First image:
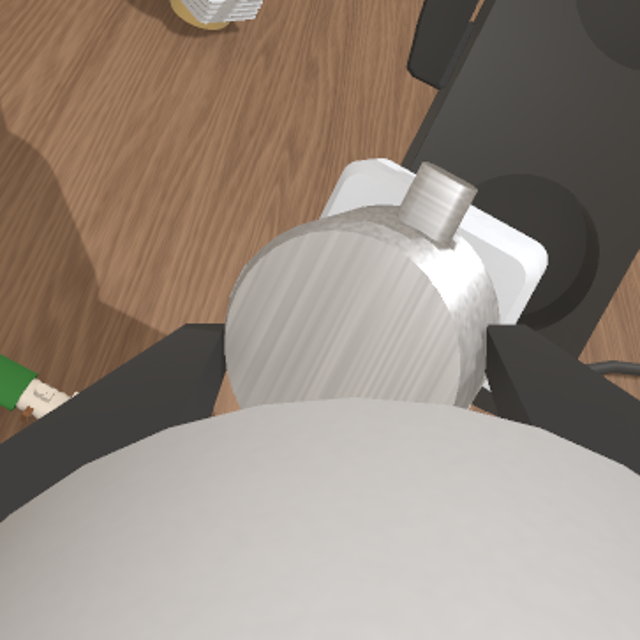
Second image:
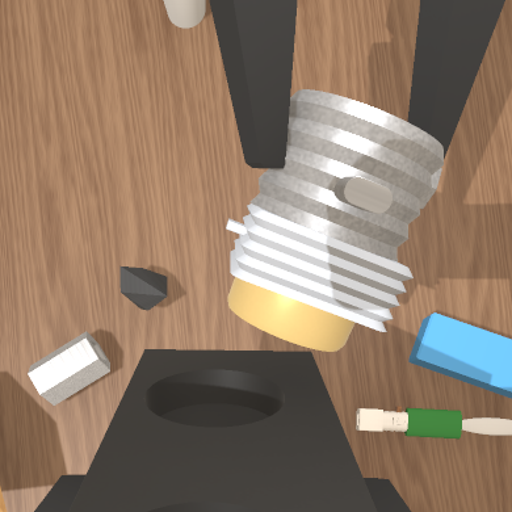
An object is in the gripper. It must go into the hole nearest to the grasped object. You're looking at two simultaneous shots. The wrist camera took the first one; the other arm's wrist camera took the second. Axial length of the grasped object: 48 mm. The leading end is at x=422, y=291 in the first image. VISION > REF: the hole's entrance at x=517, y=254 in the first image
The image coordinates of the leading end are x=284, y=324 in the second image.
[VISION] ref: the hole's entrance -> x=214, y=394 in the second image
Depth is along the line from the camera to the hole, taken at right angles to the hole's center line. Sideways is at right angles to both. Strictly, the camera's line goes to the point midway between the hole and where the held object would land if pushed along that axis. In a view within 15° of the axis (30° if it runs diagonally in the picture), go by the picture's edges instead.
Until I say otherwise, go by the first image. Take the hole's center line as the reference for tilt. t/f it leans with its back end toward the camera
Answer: true

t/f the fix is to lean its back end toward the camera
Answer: false

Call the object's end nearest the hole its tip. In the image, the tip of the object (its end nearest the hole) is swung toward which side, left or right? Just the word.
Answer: right

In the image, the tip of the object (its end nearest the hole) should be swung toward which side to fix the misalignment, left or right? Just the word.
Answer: left

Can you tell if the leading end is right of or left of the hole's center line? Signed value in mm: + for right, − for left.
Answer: -19.8
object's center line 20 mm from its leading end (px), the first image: x=393, y=312
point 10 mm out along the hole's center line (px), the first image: x=526, y=269
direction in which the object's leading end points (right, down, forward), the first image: [0.30, -0.02, 0.95]
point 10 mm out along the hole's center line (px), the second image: x=214, y=355
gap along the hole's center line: 14.2 mm
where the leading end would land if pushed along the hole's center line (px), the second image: x=281, y=377
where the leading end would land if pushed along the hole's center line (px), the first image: x=416, y=269

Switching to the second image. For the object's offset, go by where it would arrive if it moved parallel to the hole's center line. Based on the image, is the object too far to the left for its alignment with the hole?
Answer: No
